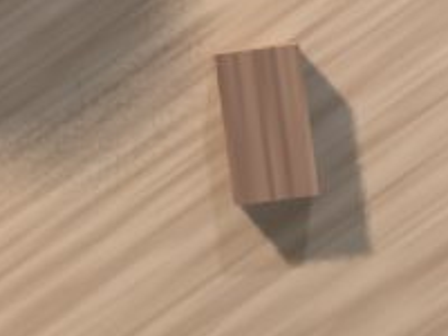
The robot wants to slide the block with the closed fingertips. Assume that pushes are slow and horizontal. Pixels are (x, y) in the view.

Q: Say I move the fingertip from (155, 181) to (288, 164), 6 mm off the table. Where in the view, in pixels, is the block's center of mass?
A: (264, 121)

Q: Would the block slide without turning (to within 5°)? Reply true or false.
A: false
